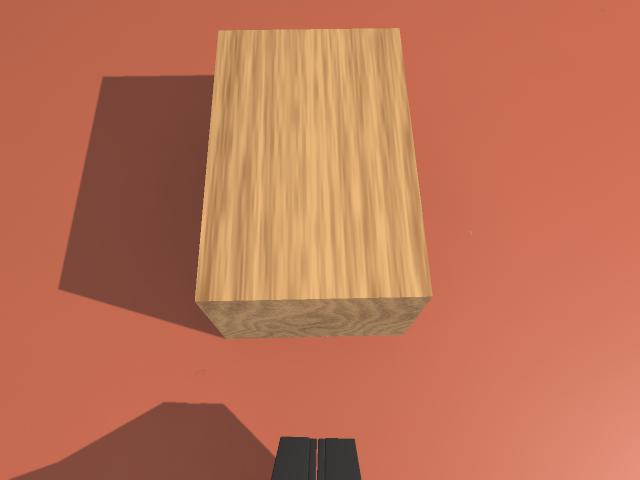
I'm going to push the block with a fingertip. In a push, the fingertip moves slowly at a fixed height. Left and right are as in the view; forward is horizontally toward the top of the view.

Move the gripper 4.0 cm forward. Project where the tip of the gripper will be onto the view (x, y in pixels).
(315, 272)

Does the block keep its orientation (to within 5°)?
Yes
